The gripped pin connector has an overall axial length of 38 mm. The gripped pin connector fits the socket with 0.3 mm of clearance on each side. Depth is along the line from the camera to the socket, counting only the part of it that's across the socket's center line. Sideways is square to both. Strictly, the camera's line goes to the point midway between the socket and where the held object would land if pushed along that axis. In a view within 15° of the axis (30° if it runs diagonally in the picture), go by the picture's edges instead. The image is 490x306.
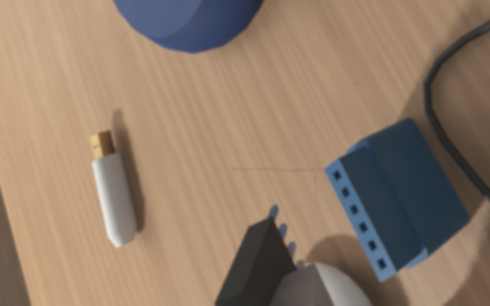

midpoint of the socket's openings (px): (358, 218)
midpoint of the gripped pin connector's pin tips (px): (296, 253)
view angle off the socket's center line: 47°
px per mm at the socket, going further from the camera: 2.6
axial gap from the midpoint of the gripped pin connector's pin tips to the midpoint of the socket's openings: 22 mm
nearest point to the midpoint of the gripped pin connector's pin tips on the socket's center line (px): (301, 254)
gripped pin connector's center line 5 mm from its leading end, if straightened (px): (281, 263)
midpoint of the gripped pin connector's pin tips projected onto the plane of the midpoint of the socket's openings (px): (354, 217)
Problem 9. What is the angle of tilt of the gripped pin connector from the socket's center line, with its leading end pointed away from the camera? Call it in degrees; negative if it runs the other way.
30
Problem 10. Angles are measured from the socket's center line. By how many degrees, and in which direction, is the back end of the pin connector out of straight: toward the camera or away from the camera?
30°, toward the camera
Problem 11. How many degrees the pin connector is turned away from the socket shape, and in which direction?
15° clockwise
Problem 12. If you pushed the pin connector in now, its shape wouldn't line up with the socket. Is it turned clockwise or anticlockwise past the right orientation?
It's turned clockwise past it.
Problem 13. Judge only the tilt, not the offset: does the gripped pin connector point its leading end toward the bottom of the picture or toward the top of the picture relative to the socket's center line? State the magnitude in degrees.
23° up
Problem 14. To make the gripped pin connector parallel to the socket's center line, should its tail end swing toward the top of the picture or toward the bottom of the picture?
up
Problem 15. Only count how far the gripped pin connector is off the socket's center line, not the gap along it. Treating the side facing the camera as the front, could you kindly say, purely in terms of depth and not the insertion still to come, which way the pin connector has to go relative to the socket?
Toward the front
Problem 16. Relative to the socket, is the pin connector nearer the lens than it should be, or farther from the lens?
Farther
